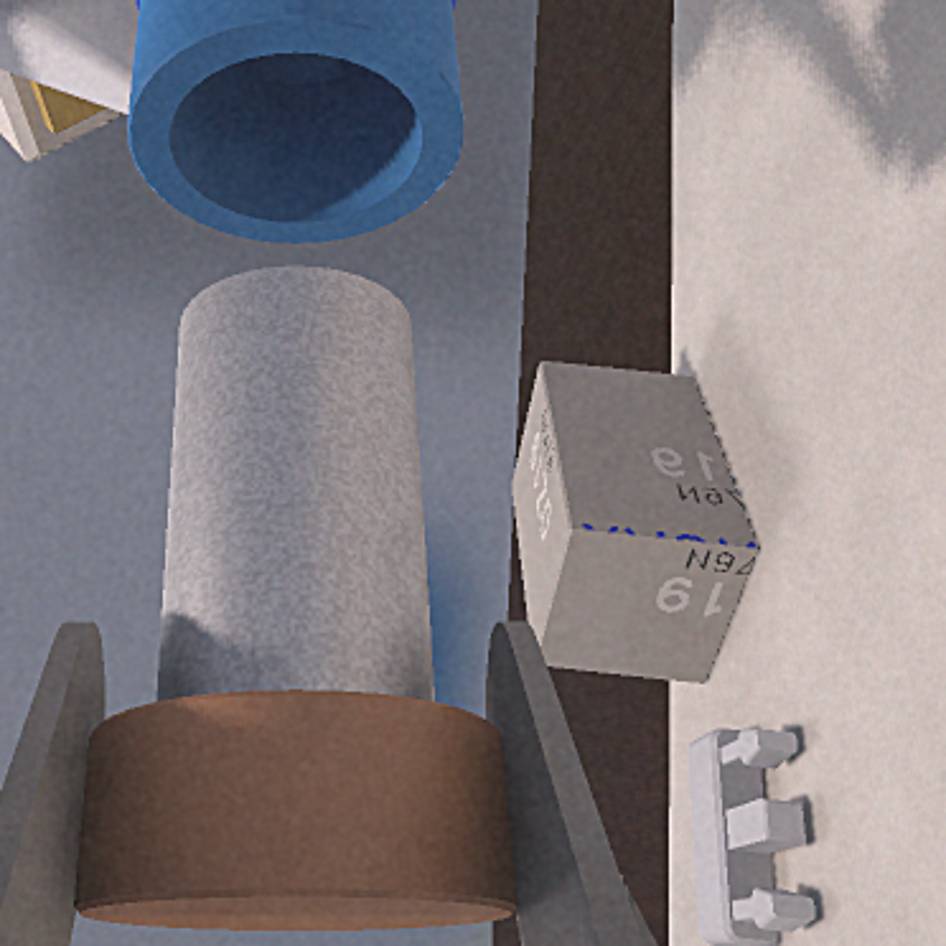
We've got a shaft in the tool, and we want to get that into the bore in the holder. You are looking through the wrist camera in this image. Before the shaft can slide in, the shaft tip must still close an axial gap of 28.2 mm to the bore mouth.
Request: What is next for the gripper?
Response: It's lined up and straight, so slide it straight in.

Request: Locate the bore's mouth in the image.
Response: [295, 146]

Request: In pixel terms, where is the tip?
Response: [295, 332]

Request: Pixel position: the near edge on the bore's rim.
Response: [295, 52]

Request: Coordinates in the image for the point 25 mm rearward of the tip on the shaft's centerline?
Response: [295, 536]

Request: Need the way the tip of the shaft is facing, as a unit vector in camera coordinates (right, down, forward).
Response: [0.00, -0.86, 0.52]

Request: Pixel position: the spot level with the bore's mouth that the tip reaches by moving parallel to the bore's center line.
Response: [295, 146]

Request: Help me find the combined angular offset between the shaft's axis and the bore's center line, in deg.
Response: 0
